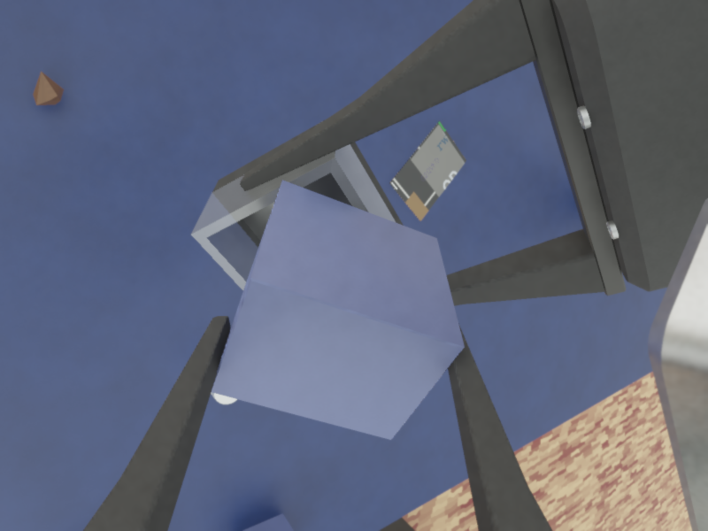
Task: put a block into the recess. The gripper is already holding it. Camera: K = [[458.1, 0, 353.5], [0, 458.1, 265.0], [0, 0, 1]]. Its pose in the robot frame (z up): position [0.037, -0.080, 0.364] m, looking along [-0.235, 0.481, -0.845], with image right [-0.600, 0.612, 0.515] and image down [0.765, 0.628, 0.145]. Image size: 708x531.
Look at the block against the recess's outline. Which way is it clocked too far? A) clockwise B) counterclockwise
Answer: B
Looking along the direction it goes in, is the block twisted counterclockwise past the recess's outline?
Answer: Yes.
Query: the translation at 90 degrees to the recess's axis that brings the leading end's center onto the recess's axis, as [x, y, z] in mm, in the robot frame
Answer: [7.4, 0.4, -6.3]
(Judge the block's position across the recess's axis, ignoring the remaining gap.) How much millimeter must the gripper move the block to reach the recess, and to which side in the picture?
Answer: 6.9 mm to the left
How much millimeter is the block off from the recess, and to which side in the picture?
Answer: 6.9 mm to the right
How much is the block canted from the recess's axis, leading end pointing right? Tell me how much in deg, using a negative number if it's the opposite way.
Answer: +1.1
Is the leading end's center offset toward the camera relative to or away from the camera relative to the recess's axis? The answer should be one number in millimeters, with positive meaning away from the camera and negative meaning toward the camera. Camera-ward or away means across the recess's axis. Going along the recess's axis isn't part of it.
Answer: -6.9
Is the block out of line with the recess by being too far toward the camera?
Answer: Yes
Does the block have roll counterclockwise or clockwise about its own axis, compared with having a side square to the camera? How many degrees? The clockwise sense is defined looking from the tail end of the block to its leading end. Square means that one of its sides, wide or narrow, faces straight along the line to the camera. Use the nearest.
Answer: clockwise, 18.3°
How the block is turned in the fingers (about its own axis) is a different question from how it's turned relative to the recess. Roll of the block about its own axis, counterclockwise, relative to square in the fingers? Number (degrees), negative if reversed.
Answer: -21.9
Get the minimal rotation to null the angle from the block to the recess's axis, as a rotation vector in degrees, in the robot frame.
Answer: [-2, 0, 1]
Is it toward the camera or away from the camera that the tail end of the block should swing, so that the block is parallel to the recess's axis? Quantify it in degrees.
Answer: away, 1.8°
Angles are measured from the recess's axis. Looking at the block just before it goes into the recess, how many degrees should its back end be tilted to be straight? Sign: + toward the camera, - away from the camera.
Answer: -1.8°
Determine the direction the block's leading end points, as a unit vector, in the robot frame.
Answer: [-0.64, 0.04, -0.77]
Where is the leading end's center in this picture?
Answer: [338, 258]
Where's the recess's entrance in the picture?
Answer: [315, 272]
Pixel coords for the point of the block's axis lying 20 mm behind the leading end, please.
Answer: [336, 299]
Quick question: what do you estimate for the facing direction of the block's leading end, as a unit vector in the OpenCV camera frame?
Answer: [0.01, -0.58, 0.82]
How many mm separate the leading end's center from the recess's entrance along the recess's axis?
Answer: 1.2 mm
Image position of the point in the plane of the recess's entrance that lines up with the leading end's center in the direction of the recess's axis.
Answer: [339, 256]
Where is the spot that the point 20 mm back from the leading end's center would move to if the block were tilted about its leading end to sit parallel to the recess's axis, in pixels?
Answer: [337, 301]
